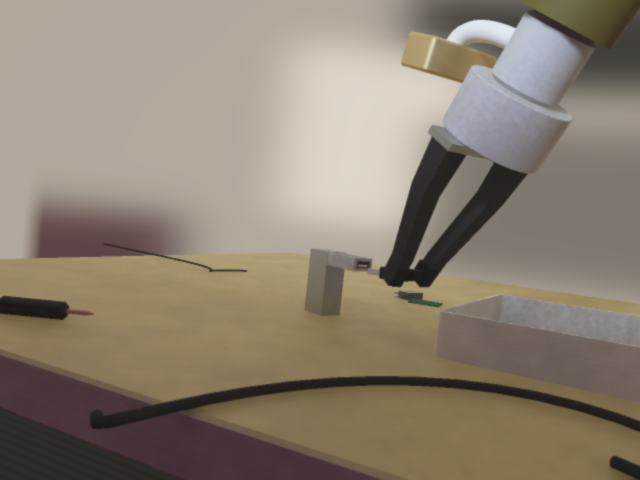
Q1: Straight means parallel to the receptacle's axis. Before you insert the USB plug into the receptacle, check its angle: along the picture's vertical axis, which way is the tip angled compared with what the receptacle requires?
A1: Down
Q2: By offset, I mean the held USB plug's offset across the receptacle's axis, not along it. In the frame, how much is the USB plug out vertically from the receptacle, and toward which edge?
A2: 3.4 mm, toward the bottom edge
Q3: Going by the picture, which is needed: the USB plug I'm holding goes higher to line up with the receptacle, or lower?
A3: higher
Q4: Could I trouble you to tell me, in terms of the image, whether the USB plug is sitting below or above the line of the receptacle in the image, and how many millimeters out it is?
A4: Below, 3.4 mm
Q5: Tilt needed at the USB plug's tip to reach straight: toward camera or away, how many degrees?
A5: Away, 14°
